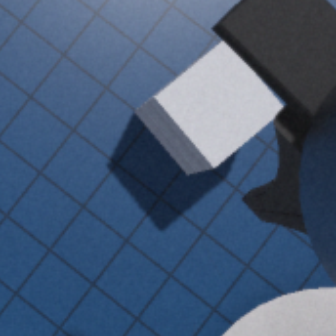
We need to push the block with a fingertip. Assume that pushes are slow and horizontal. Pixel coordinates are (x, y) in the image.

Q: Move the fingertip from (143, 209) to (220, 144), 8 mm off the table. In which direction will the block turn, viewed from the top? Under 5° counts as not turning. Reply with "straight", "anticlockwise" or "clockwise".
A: anticlockwise
